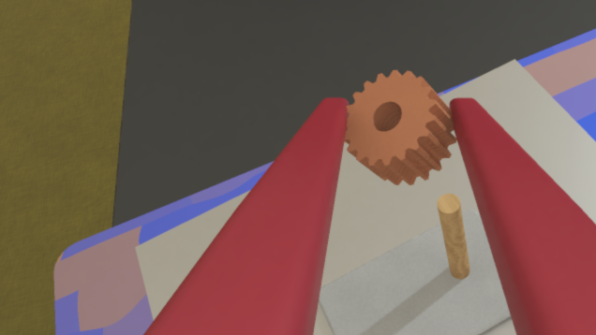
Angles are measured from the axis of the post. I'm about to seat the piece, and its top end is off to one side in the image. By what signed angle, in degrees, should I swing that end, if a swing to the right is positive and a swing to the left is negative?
19°
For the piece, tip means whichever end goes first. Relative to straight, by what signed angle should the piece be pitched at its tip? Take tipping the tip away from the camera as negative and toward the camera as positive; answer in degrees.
+10°
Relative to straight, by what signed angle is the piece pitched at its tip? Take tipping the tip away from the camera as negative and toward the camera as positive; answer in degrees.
-10°
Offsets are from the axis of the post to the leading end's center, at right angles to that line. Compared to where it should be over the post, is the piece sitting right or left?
left
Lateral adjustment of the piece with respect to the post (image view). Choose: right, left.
Right
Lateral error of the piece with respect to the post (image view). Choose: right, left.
Left
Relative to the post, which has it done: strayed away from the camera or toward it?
toward
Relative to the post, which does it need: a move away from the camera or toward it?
away
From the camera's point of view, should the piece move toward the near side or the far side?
Toward the far side.
